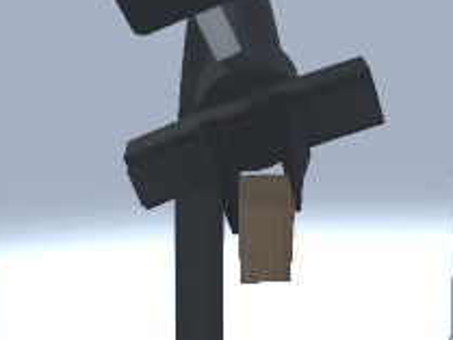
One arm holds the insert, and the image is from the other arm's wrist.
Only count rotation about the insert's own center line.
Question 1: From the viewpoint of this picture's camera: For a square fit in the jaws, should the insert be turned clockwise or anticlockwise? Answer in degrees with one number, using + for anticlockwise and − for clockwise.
21
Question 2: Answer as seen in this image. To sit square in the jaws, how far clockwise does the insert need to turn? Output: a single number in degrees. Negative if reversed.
-21
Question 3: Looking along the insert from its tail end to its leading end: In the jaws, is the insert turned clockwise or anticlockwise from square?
anticlockwise
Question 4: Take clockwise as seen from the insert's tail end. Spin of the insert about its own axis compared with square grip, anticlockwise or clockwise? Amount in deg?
21° anticlockwise
